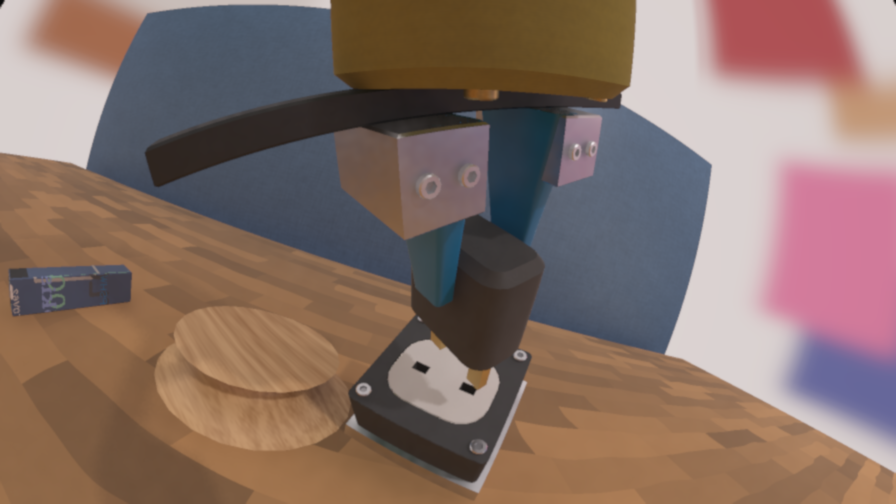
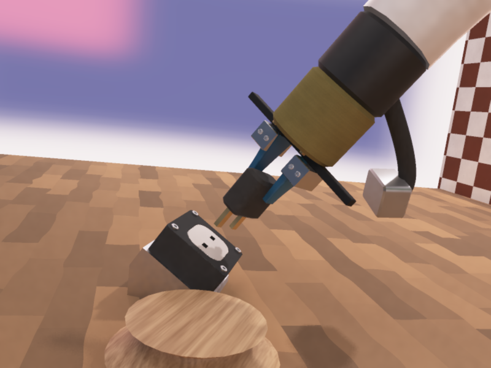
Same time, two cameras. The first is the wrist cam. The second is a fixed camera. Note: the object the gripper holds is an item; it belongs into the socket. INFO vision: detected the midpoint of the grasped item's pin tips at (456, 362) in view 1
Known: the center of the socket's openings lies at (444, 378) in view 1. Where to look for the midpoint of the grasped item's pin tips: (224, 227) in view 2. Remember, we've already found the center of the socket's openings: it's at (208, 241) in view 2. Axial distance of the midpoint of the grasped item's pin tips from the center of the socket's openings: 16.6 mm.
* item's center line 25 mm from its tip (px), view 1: (464, 314)
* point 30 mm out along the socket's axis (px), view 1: (450, 329)
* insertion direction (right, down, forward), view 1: [-0.08, 0.83, 0.55]
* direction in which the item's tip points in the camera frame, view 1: [-0.08, 0.82, 0.56]
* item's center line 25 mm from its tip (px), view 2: (243, 204)
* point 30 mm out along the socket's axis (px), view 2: (231, 214)
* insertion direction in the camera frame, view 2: [-0.62, 0.75, 0.24]
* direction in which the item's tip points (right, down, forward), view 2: [-0.62, 0.74, 0.24]
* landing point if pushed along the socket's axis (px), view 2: (212, 241)
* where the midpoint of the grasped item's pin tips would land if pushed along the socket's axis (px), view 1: (452, 386)

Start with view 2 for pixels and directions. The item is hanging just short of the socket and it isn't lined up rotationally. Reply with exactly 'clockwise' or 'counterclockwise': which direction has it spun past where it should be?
clockwise

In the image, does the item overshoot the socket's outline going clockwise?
Yes.

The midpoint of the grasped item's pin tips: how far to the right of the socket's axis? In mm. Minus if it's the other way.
2.4

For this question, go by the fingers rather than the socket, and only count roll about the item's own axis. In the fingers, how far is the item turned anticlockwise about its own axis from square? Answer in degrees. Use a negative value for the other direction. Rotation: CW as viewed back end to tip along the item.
0

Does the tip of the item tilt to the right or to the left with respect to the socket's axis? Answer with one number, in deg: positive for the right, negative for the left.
-1

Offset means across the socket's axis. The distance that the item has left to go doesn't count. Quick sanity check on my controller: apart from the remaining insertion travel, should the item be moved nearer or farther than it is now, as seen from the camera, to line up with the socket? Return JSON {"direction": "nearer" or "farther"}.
{"direction": "nearer"}

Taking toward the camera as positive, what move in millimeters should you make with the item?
4.9 mm

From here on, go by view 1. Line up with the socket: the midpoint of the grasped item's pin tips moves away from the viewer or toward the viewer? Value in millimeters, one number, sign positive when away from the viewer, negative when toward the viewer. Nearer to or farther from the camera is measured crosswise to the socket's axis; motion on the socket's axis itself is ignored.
3.7

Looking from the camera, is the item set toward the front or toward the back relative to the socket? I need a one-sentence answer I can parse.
It is set toward the front.
